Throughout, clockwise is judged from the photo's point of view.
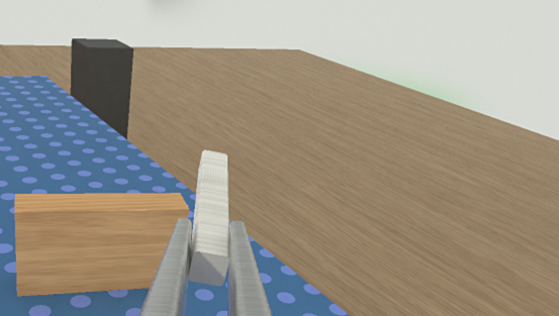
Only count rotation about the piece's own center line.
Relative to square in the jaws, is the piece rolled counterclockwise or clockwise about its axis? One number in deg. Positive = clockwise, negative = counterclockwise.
+9
